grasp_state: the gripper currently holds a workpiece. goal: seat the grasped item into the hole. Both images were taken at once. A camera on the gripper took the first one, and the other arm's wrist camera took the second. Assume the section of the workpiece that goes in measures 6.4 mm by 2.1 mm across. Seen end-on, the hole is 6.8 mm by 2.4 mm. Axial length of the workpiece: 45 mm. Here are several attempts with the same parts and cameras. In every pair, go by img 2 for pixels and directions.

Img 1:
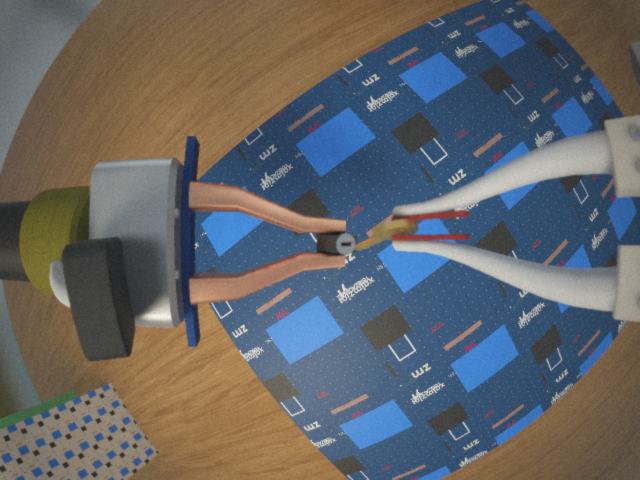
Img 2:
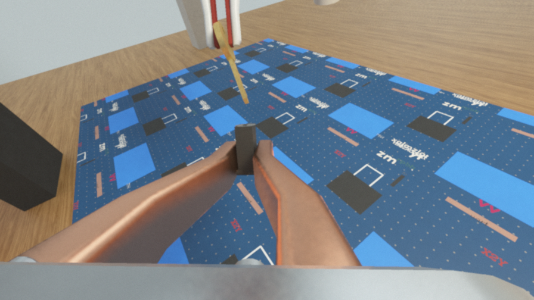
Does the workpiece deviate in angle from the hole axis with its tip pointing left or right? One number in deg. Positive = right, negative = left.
+16

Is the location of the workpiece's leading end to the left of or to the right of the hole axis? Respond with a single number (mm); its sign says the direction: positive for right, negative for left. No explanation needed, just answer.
+2.1

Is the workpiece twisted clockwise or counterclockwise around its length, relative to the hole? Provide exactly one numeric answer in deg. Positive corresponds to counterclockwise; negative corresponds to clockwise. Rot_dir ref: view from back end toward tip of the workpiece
0

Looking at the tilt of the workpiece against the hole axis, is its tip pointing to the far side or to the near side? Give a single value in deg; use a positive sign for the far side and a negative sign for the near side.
-4
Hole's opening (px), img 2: [245, 125]

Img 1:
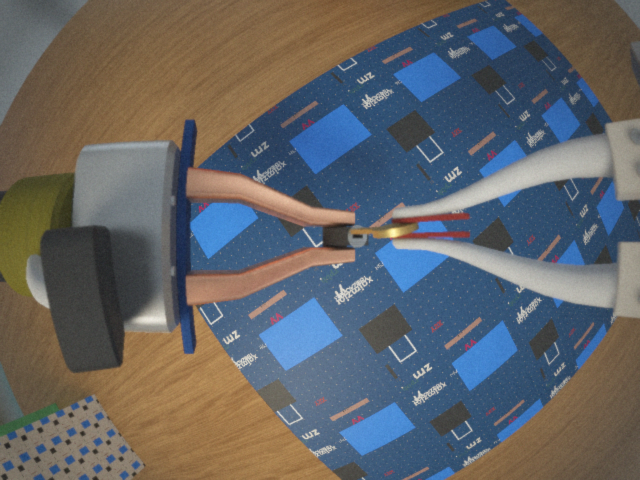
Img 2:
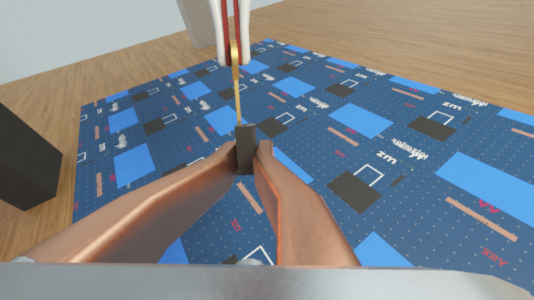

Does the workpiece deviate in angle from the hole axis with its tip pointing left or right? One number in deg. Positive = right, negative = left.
0

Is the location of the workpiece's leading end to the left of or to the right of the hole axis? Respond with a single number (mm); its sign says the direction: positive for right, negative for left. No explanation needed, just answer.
-3.5

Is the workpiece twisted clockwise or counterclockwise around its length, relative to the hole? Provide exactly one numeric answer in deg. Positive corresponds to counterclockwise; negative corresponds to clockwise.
+15

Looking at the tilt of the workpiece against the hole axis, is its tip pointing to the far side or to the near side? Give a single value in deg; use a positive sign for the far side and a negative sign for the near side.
-2
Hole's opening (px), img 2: [245, 125]

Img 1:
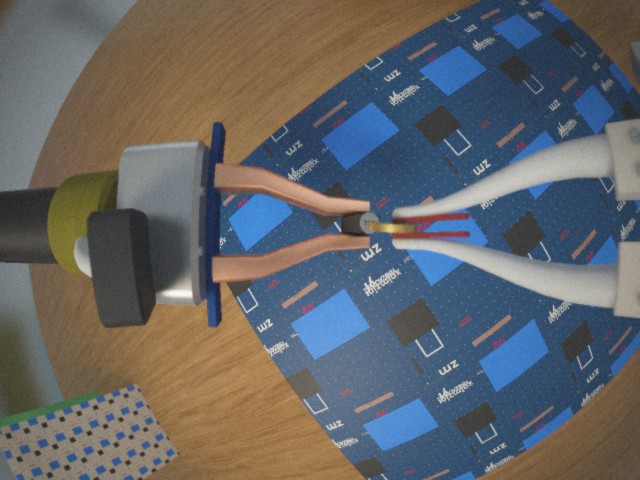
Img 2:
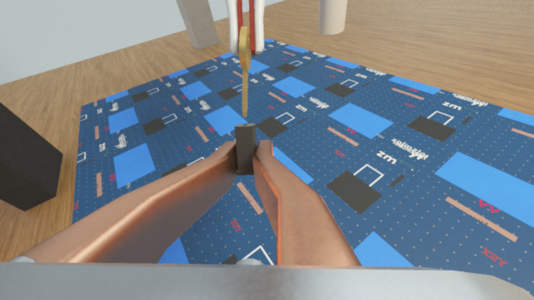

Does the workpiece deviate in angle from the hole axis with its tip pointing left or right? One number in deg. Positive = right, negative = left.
-5

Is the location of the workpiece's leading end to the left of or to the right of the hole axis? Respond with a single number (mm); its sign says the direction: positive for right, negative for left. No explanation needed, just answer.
+0.1

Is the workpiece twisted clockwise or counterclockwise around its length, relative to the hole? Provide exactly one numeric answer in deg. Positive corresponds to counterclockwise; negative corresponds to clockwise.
0

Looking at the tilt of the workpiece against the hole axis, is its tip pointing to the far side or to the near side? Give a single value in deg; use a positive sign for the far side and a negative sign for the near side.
+7
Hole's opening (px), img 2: [245, 125]

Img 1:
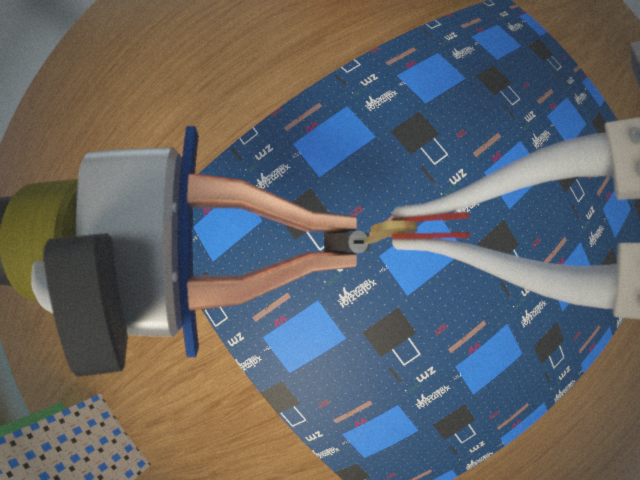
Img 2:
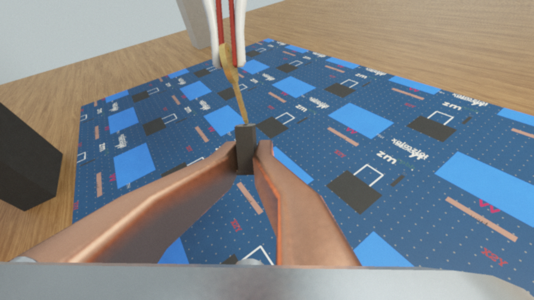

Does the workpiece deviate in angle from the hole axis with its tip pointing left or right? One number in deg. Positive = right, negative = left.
+12

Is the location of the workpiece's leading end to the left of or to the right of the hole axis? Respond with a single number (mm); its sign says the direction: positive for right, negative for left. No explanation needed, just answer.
+1.0

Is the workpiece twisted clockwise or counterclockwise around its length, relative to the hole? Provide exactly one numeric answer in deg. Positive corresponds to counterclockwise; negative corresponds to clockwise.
-1

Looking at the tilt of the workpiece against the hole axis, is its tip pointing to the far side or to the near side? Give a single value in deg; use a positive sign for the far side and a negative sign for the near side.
+12
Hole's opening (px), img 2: [245, 125]

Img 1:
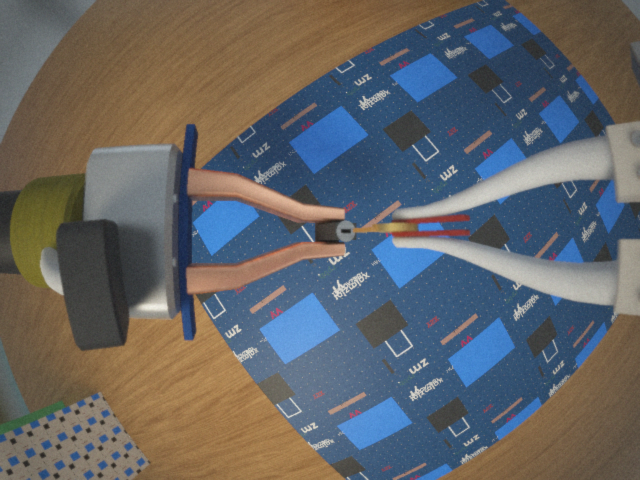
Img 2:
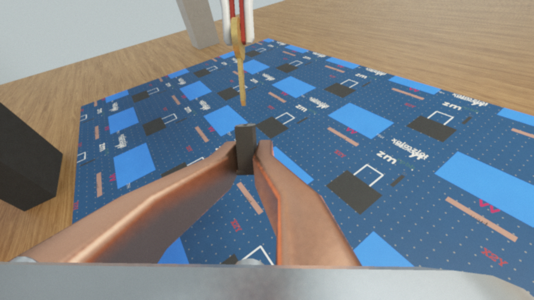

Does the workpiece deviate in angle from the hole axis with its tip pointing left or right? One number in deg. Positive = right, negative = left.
0

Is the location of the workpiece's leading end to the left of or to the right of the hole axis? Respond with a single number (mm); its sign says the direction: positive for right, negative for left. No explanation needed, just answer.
0.0

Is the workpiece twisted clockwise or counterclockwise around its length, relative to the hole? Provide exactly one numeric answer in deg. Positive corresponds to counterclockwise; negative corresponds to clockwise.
0

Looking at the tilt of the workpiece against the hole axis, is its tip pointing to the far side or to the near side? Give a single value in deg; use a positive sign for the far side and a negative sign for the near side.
0
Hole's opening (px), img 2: [245, 125]
